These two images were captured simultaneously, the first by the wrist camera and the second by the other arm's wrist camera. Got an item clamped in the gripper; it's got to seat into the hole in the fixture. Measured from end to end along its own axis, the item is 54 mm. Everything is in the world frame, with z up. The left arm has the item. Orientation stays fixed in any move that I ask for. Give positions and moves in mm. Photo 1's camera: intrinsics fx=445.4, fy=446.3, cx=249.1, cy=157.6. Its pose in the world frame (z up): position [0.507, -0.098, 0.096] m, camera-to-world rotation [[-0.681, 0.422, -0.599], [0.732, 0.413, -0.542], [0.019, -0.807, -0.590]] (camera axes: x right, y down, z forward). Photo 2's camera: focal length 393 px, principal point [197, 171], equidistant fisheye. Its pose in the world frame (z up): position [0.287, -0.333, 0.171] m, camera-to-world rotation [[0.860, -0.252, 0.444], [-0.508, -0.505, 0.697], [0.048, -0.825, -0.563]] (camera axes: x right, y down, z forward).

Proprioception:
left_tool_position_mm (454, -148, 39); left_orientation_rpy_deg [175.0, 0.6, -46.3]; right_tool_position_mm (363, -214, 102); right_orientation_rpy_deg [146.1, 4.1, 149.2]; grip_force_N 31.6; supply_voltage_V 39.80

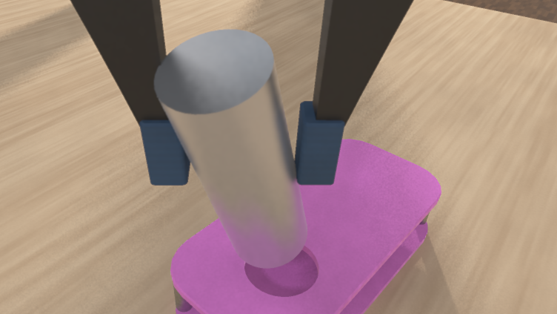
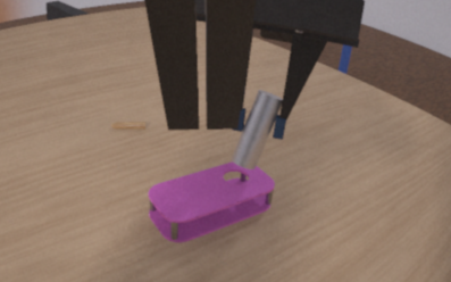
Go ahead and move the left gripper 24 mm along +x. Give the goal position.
(478, -148, 39)
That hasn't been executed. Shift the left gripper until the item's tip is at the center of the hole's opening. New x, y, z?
(451, -145, 26)
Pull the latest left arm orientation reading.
[175.0, 0.6, -46.3]
